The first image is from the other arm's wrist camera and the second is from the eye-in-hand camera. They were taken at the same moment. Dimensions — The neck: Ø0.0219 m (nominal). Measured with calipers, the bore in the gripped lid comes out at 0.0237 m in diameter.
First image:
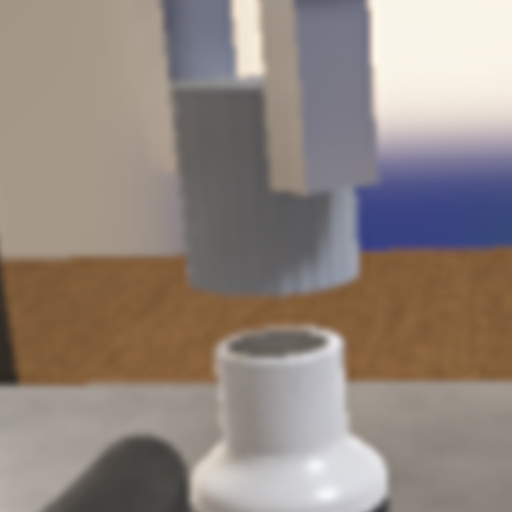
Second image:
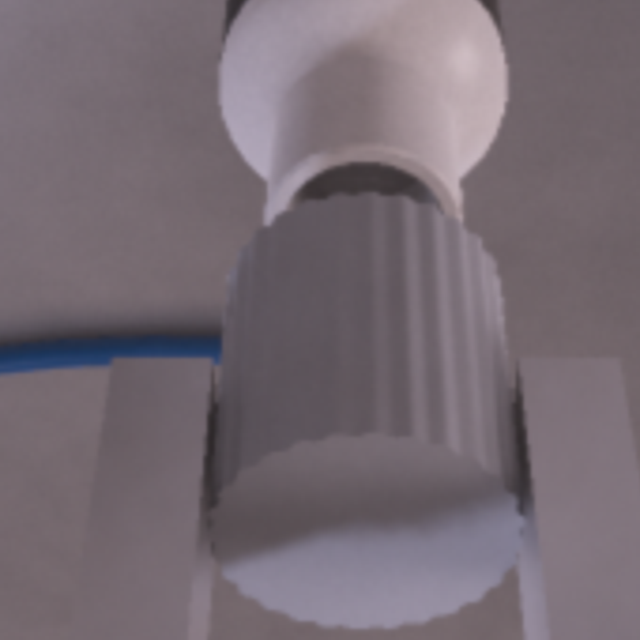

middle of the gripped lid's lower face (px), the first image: (273, 276)
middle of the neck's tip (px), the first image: (278, 343)
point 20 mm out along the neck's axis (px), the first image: (270, 228)
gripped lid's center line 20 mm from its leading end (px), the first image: (265, 156)
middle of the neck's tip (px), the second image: (363, 226)
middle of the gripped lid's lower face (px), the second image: (363, 299)
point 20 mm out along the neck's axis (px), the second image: (364, 353)
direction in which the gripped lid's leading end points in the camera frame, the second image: [0.00, -0.73, 0.68]
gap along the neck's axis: 11.8 mm
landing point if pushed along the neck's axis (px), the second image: (362, 226)
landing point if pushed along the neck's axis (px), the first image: (278, 343)
